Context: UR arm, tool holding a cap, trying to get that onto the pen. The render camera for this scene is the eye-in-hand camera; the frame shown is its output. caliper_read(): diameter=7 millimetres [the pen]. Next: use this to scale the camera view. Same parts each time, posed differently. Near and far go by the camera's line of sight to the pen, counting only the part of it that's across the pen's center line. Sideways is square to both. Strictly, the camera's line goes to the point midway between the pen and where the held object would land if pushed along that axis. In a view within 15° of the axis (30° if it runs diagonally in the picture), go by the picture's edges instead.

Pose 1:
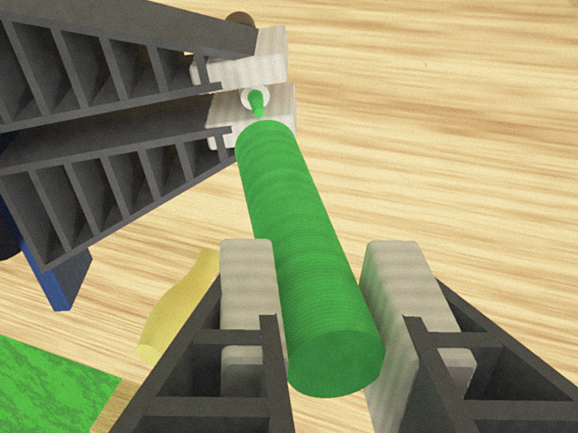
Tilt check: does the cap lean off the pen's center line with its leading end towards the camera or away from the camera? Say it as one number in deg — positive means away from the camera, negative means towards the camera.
-1
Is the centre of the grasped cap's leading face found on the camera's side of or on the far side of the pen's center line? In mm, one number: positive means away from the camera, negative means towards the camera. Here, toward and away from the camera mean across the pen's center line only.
+1
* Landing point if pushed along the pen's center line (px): [258, 118]

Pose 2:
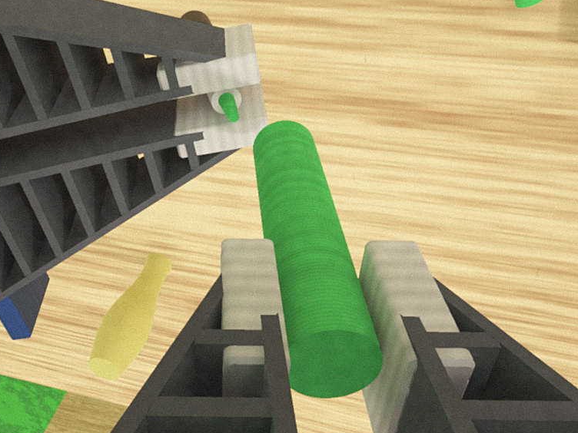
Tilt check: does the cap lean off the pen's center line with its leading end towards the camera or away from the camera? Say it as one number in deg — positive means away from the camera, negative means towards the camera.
+4
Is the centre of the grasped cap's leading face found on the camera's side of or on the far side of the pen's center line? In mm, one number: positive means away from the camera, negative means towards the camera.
+7
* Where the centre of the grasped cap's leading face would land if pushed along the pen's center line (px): [274, 130]

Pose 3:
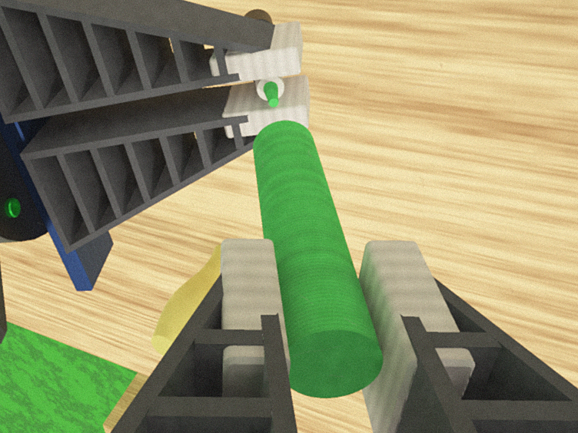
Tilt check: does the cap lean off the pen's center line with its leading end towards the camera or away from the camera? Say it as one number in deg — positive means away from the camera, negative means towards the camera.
0
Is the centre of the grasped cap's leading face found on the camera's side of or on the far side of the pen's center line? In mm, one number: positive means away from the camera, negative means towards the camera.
0
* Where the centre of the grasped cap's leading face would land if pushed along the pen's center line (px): [273, 102]

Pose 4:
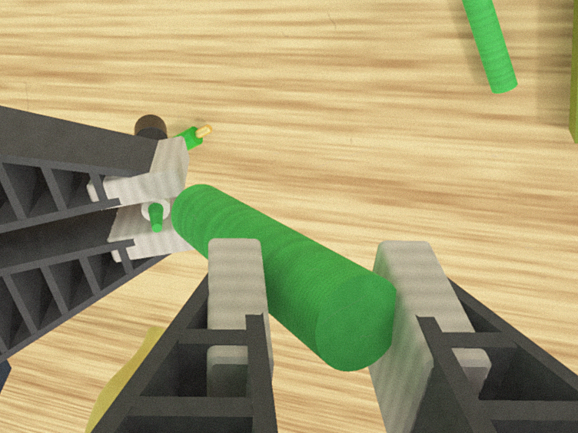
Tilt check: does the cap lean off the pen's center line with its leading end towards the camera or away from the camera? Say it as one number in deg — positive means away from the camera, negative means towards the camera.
+12
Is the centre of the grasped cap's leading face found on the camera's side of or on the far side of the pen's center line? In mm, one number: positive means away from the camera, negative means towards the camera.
-6
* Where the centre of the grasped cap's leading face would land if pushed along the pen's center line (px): [196, 199]

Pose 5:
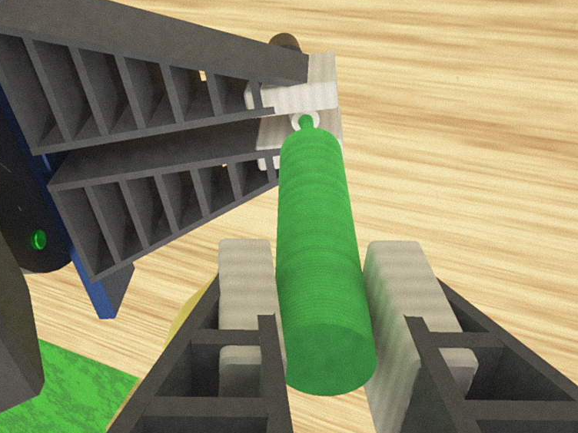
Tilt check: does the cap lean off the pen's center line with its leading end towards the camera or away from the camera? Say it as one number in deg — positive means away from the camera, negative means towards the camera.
+4
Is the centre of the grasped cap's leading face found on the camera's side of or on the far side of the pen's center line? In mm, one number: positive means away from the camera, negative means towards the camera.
-4
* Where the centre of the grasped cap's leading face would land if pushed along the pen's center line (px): [301, 122]

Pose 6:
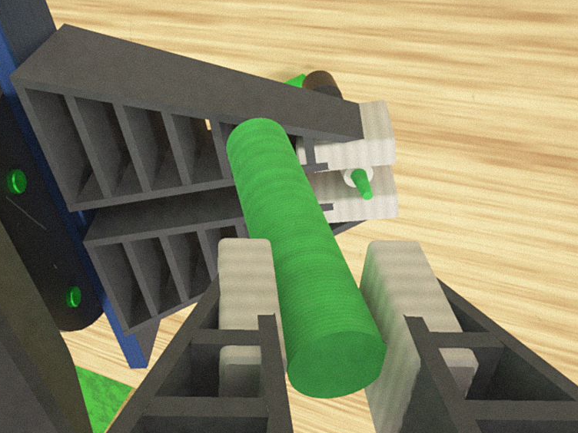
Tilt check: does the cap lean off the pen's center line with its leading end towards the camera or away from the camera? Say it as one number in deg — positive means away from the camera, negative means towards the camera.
-3
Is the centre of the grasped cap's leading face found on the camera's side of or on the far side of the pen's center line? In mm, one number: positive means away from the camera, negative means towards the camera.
-20
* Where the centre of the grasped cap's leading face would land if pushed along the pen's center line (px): [256, 141]

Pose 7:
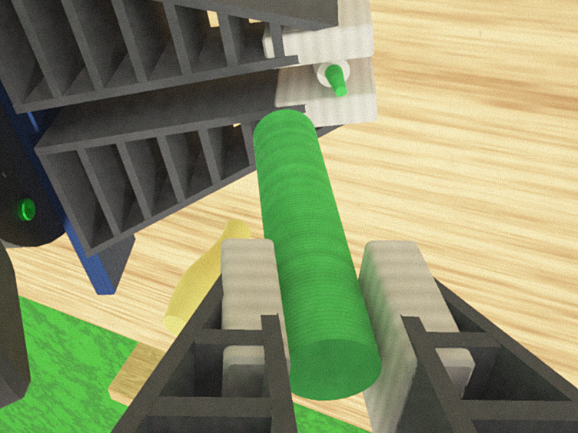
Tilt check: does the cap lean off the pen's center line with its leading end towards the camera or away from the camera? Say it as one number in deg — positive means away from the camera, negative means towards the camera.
0
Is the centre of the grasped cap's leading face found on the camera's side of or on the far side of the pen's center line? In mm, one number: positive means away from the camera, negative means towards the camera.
+4
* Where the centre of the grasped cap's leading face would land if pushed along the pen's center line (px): [282, 129]

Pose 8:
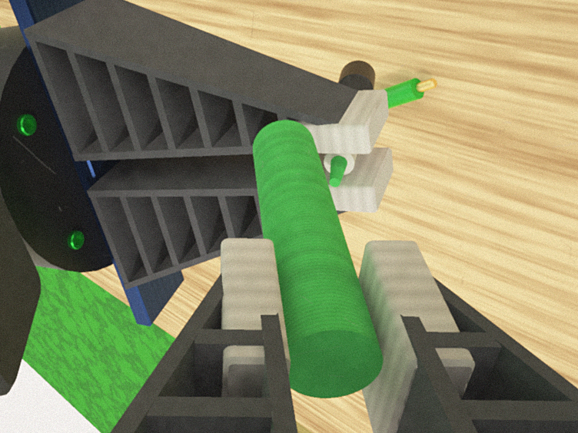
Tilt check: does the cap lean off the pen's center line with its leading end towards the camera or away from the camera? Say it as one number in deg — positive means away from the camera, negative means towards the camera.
+3
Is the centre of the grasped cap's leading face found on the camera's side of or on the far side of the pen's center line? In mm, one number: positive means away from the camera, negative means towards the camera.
-6
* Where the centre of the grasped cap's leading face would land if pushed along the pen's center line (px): [286, 139]
